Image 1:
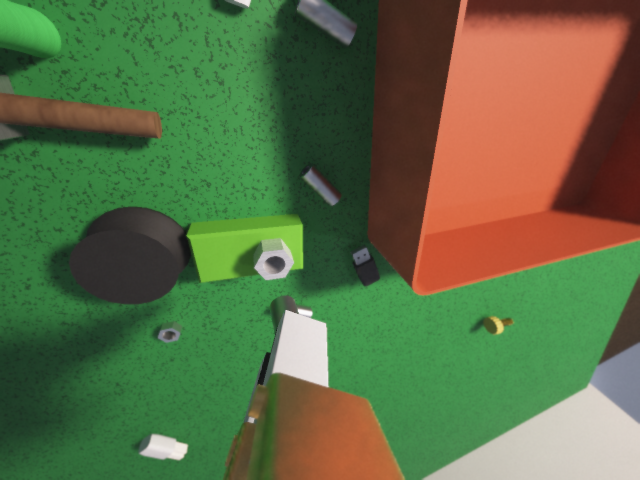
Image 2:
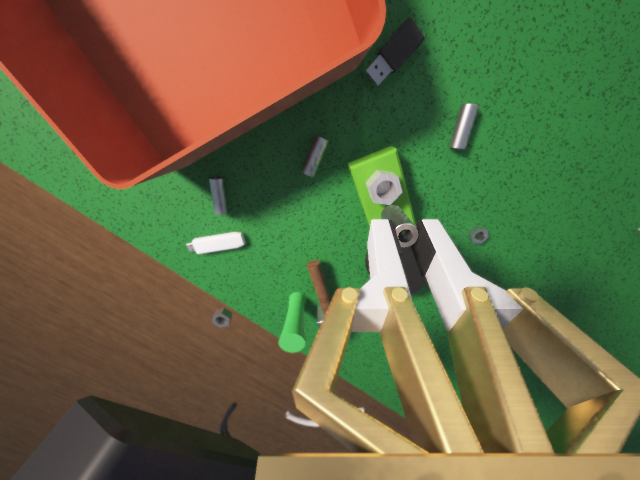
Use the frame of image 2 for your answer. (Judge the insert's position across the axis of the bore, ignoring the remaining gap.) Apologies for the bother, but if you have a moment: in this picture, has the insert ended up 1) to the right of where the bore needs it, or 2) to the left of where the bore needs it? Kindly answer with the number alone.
2

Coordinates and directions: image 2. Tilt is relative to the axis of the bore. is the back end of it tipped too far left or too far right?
left

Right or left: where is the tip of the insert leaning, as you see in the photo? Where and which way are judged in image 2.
right

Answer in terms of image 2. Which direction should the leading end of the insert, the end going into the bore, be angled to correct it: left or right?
left

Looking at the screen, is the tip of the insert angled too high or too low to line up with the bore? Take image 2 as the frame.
Too low

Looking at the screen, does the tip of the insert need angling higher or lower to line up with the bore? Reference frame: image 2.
Higher

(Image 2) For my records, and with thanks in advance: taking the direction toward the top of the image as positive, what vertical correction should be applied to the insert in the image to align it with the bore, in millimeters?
+3 mm
